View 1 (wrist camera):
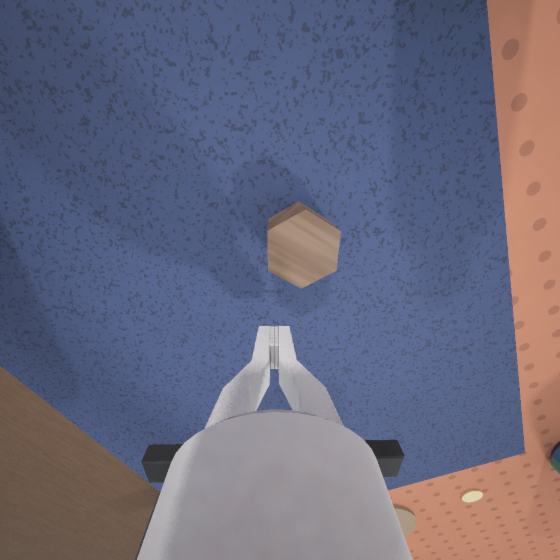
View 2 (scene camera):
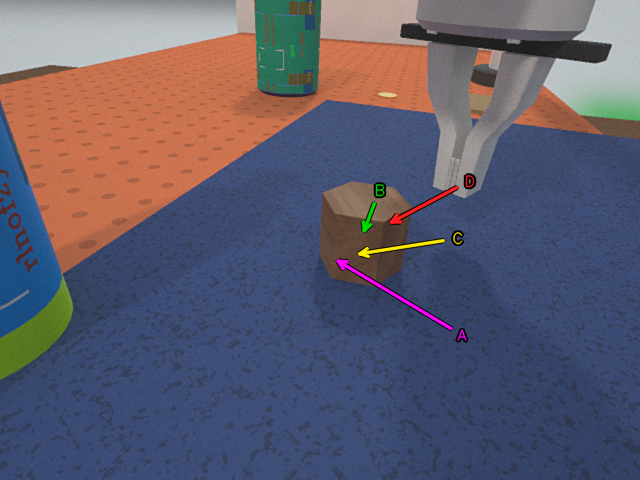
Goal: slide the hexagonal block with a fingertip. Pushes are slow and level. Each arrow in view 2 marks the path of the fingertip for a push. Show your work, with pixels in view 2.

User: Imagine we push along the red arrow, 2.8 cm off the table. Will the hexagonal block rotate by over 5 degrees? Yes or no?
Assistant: Center of mass: (362, 231)
Path: (456, 187) to (391, 222)
Looking along the push, its line passes 1.4 cm left of the center of mass.
Pushing on the left turns it clockwise.
Answer: Yes
